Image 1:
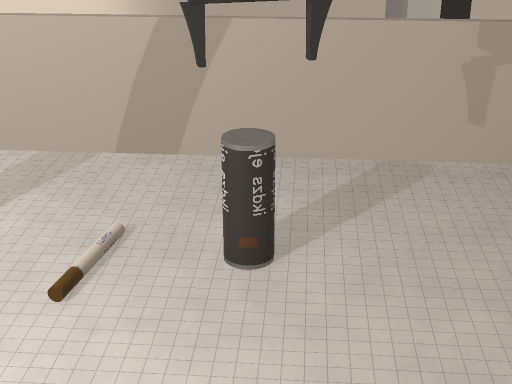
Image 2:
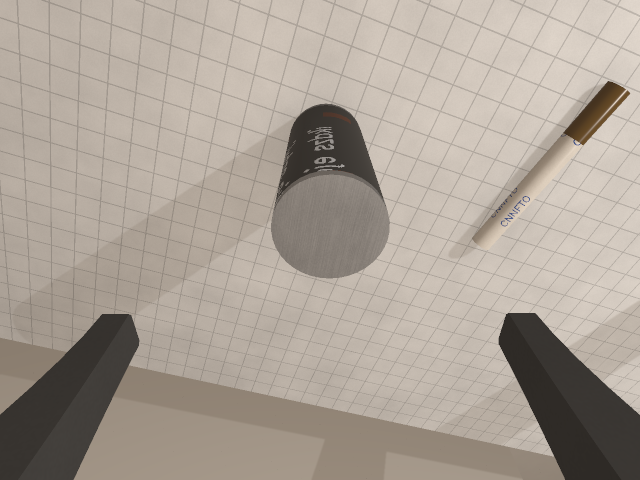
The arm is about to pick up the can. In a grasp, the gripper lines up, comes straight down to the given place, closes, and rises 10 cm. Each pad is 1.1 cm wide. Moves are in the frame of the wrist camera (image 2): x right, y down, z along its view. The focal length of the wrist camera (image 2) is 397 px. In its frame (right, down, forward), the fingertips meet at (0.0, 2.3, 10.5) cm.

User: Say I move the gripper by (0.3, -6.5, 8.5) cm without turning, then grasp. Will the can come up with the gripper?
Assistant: No.

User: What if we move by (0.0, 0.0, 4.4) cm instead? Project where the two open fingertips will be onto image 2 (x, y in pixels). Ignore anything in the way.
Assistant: (189, 302) and (448, 301)

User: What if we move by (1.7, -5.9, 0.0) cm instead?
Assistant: (199, 105) and (565, 105)

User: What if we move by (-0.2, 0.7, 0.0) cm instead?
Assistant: (129, 355) and (495, 354)

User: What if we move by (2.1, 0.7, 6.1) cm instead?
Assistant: (254, 311) and (486, 311)

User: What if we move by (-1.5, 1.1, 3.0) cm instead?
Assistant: (130, 341) and (416, 341)

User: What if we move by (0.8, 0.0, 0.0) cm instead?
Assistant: (164, 327) and (531, 326)

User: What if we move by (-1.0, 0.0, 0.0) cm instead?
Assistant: (98, 327) and (465, 326)
